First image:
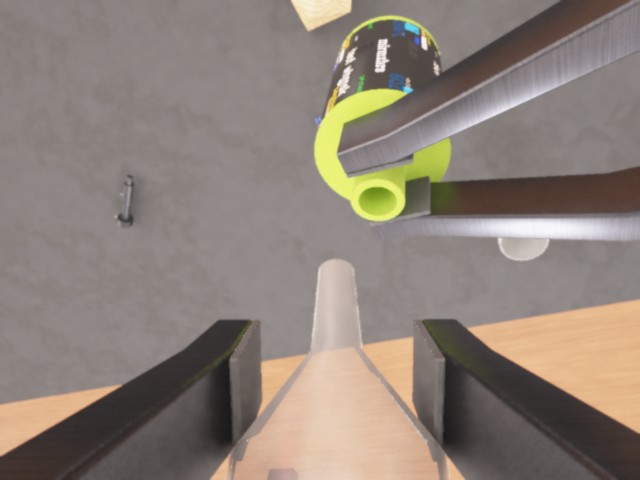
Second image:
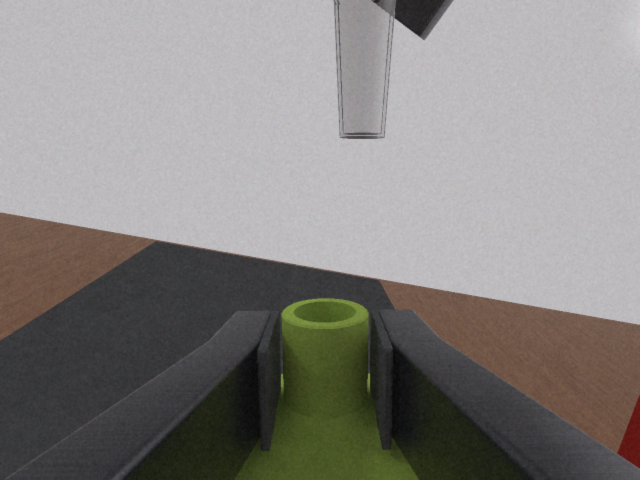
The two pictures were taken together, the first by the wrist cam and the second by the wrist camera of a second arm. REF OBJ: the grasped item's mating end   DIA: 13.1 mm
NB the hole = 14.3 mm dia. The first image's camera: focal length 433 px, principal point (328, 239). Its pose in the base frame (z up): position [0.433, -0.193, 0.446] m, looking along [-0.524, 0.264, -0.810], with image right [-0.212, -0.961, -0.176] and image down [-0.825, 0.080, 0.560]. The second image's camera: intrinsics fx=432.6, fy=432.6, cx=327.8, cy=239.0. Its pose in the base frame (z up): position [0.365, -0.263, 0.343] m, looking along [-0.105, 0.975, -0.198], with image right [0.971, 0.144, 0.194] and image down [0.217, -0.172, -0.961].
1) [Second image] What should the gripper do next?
Tilt the grasped item's back end 7° away from the viewer, pivoting on its tip. Move the grasped item 8.4 mm to the left and 8.2 mm toward the viewer. Then push it straight in.
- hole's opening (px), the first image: (377, 201)
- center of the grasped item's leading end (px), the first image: (336, 271)
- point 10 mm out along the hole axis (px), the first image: (376, 220)
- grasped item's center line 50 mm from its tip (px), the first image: (337, 444)
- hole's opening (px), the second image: (325, 311)
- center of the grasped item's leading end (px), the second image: (362, 137)
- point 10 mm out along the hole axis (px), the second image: (324, 268)
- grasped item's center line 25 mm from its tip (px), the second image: (364, 17)
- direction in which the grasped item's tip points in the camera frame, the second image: [0.00, 0.95, 0.30]
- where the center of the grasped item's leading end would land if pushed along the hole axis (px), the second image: (360, 300)
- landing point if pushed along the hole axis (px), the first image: (349, 188)
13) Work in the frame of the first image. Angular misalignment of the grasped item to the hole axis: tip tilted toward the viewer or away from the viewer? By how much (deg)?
away, 3°
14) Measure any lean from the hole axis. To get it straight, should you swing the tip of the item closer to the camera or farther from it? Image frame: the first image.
closer
